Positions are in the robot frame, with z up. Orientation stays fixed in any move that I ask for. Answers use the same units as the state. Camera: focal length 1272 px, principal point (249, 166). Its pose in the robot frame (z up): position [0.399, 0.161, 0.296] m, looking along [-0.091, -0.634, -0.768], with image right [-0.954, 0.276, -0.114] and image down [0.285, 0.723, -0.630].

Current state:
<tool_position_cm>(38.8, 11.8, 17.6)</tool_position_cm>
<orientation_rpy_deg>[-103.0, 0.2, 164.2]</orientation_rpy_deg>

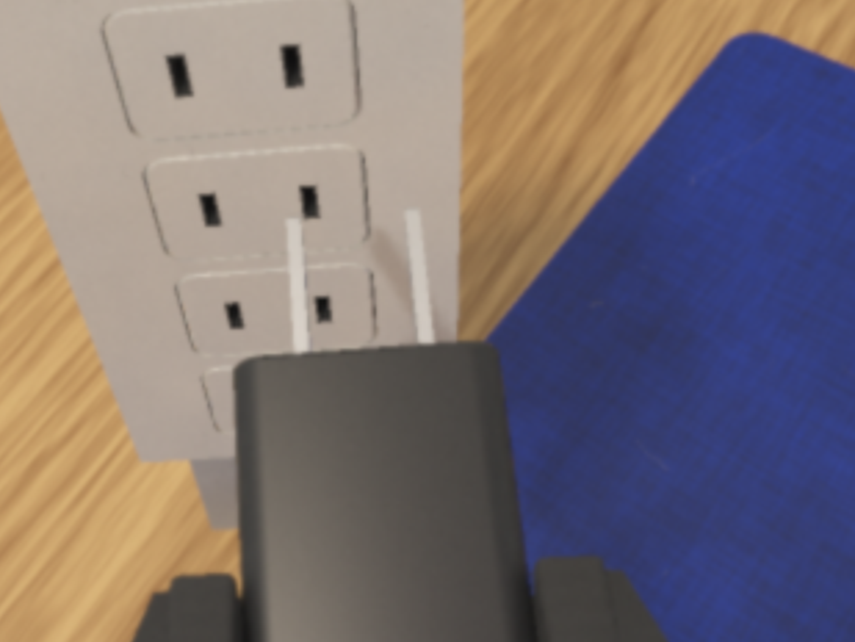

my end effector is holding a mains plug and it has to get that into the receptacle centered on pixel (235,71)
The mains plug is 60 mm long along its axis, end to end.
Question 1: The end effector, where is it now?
(38.8, 11.8, 17.6)
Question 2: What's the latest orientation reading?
[-103.0, 0.2, 164.2]
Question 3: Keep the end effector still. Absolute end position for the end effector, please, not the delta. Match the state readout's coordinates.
(38.8, 11.8, 17.6)
